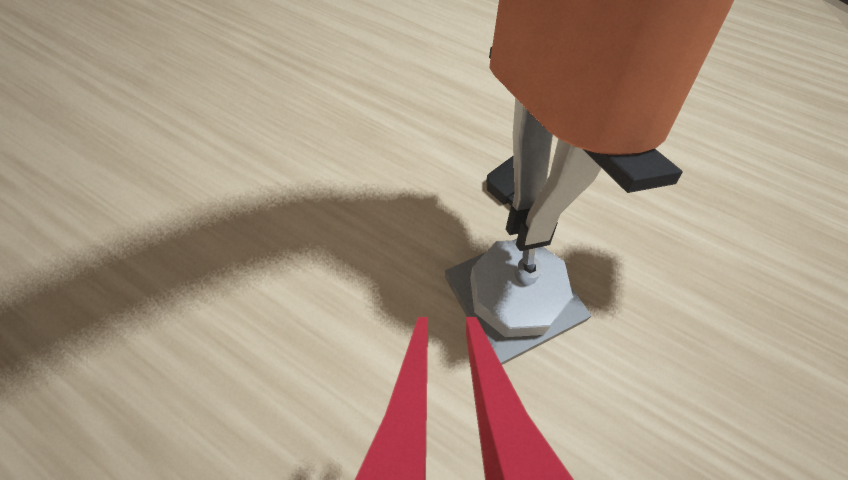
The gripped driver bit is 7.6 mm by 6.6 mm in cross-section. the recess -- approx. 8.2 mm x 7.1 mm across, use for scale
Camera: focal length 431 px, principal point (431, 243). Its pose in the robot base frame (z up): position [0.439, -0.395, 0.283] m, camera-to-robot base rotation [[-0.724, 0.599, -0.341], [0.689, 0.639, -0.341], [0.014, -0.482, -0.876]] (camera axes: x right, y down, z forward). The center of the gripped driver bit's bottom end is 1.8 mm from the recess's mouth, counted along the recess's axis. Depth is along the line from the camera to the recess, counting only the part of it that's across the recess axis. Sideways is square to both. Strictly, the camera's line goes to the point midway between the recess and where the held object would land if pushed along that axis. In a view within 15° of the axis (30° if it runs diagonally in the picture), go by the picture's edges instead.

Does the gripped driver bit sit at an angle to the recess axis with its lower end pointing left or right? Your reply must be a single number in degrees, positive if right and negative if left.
12

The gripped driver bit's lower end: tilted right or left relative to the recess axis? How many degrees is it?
right, 12°

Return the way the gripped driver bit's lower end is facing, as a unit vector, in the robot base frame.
[0.08, 0.25, -0.97]

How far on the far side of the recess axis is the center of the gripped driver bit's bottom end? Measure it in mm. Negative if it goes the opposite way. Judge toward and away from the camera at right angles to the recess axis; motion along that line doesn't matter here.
2.3

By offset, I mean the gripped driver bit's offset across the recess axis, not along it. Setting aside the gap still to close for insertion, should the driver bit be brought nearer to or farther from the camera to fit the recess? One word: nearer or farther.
nearer

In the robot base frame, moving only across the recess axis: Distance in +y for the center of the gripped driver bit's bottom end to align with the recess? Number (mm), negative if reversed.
3.2

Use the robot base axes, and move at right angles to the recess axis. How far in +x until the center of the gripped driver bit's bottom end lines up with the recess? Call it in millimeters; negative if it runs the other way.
1.4

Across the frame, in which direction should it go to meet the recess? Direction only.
right

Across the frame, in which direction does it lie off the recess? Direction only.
left

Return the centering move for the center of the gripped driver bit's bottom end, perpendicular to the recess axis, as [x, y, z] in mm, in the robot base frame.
[1.4, 3.2, 0.0]

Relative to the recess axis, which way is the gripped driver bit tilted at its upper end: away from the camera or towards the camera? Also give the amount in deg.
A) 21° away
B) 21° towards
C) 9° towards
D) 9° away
D

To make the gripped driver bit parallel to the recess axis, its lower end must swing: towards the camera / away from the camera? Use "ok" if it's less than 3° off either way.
away

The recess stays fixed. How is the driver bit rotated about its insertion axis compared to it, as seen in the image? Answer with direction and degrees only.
clockwise 7 degrees
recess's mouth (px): (529, 267)
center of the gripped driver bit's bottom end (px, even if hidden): (527, 260)
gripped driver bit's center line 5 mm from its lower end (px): (528, 255)
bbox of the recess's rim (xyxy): [523, 261, 536, 273]
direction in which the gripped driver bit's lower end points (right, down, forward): [0.10, 0.67, 0.73]
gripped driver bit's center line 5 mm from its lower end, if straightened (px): (529, 256)
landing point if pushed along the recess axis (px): (527, 262)
